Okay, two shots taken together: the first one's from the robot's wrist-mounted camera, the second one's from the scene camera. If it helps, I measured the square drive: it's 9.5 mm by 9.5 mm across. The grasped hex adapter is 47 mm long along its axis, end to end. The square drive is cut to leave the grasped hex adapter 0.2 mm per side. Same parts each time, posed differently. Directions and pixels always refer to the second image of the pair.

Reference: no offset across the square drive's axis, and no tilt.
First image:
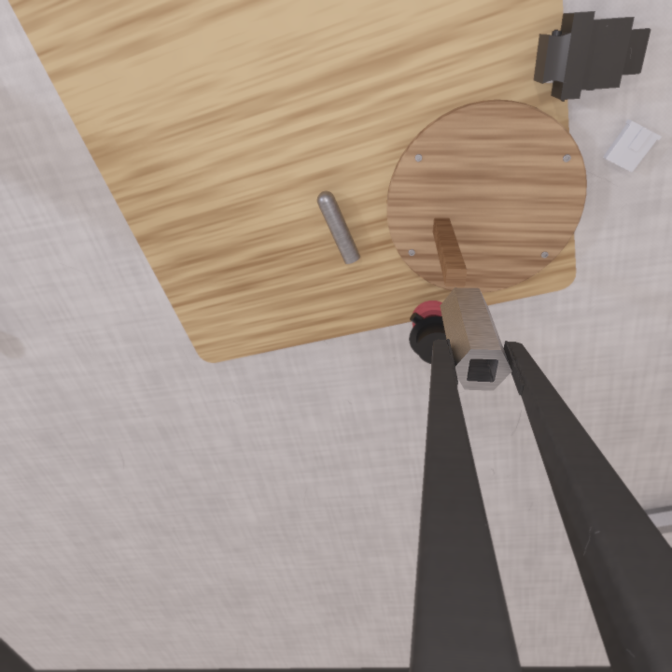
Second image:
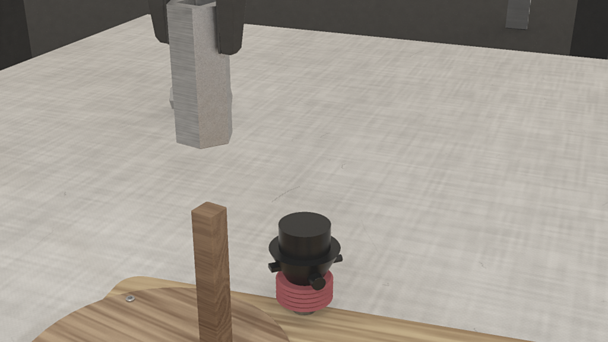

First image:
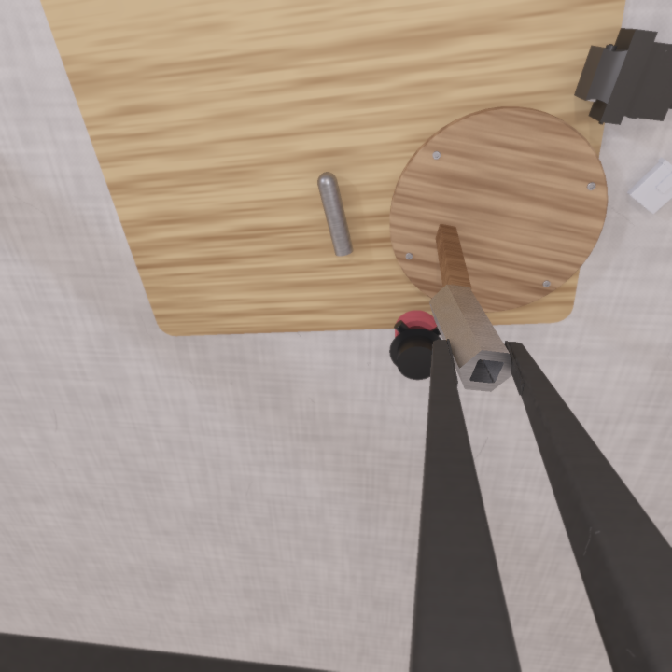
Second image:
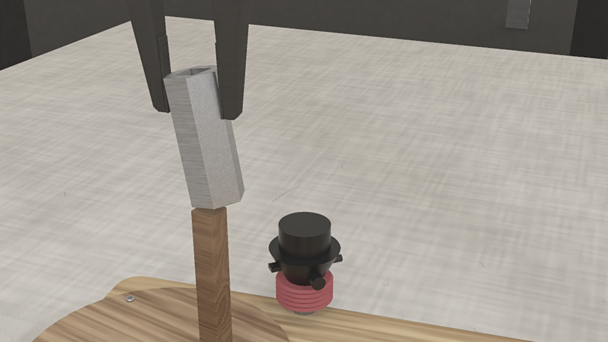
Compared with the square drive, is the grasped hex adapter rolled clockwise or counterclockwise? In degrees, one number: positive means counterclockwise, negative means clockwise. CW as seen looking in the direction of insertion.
-1
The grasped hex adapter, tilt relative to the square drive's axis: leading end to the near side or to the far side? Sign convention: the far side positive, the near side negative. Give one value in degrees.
-7
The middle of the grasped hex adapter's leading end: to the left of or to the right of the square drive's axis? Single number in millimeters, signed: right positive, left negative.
4
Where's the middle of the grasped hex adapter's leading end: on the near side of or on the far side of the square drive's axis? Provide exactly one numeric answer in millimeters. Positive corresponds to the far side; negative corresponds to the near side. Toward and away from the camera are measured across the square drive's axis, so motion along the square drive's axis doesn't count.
1
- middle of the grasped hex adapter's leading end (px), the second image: [218, 199]
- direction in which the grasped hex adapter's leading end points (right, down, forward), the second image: [0.16, 0.93, 0.32]

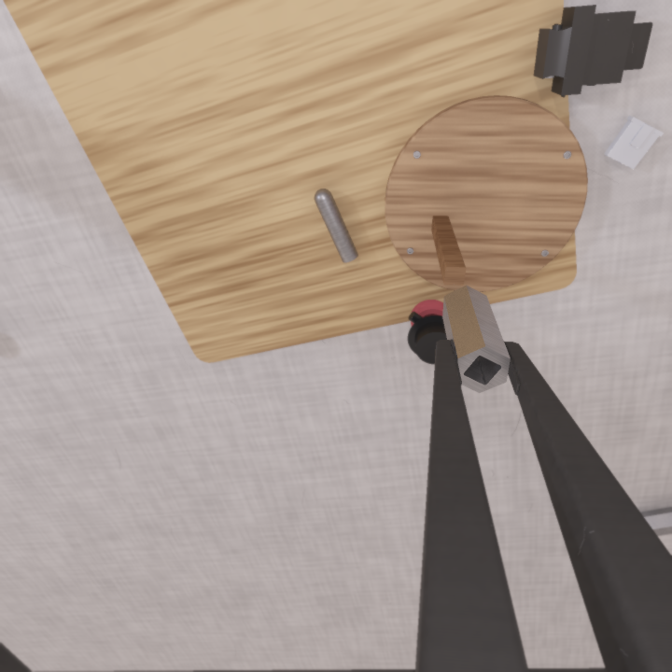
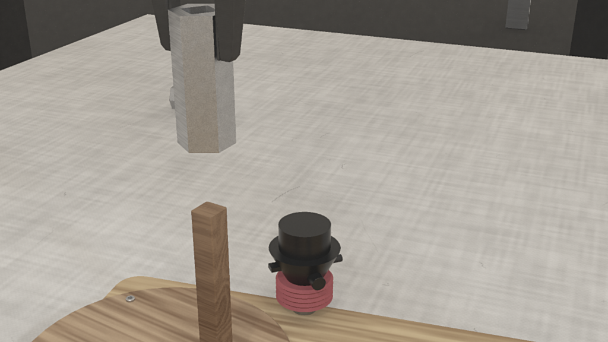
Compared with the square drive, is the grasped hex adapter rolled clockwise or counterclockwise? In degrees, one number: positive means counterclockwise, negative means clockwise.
-28
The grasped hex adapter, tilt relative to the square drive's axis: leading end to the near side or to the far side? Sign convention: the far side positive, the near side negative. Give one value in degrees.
0
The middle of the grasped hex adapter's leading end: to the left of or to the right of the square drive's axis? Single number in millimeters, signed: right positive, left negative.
1
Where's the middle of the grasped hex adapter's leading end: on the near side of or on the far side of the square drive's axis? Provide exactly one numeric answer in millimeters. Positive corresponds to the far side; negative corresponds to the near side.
3
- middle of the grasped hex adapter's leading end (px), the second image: [206, 143]
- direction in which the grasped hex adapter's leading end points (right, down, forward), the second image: [0.00, 0.91, 0.41]

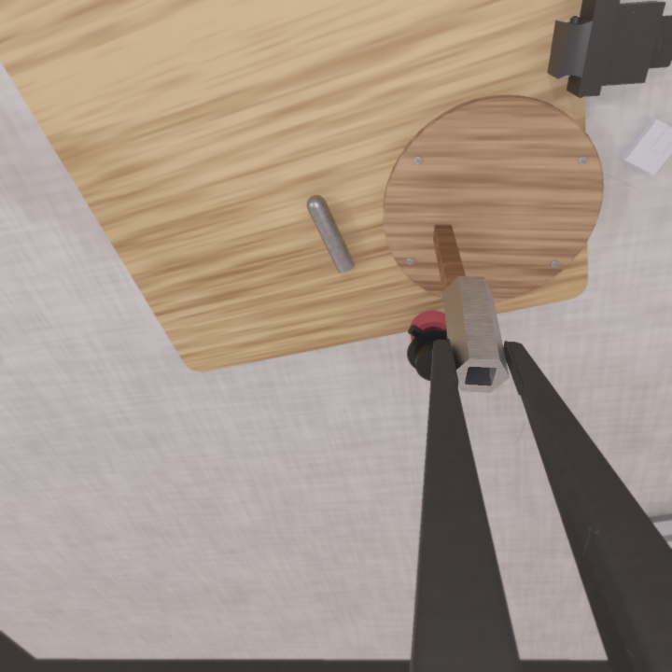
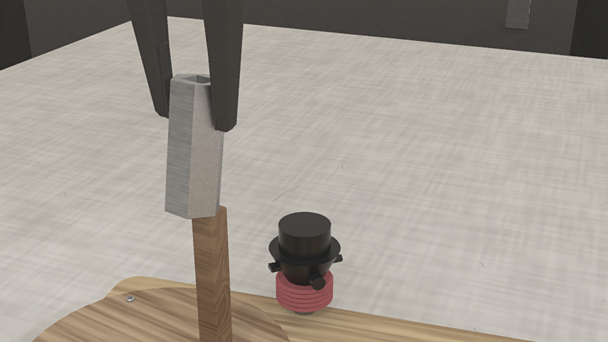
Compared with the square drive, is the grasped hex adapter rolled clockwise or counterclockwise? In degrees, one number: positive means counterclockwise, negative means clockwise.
0
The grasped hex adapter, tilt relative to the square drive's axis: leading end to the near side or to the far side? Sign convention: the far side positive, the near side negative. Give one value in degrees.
-6
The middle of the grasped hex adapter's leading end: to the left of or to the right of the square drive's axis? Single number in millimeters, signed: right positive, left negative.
-6
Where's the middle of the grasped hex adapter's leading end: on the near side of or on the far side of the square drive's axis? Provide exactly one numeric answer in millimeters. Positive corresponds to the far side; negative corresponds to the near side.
-2
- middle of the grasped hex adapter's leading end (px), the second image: [192, 209]
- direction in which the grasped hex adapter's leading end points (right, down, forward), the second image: [-0.10, 0.95, 0.30]
